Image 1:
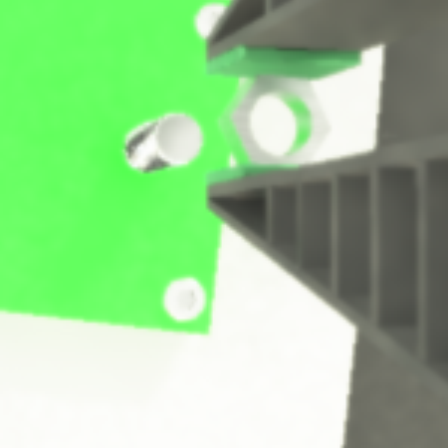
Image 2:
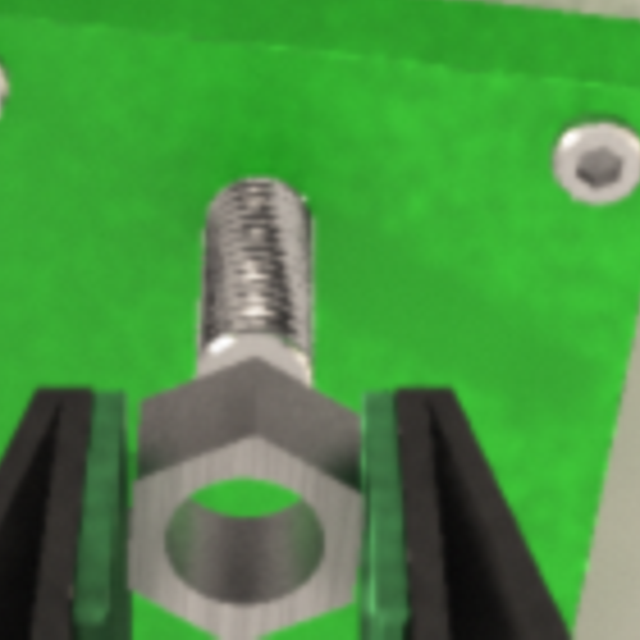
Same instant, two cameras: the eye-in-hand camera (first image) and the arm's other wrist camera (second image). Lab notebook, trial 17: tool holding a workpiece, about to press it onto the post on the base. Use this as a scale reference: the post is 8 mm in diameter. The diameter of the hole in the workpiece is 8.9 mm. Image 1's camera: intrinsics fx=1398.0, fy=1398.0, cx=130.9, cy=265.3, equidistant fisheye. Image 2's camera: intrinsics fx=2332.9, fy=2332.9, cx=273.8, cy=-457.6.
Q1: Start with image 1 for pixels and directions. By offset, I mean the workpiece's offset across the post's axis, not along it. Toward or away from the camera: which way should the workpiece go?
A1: Toward the camera

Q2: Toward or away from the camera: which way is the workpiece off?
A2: Away from the camera

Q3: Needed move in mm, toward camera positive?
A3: 7.5 mm

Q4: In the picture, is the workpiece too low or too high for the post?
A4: It's too low in the picture.

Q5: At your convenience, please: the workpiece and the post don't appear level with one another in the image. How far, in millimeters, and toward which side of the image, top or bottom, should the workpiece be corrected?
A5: Toward the top, 2.5 mm

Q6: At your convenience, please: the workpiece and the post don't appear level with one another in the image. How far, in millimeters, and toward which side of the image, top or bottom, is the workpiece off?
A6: Toward the bottom, 2.5 mm
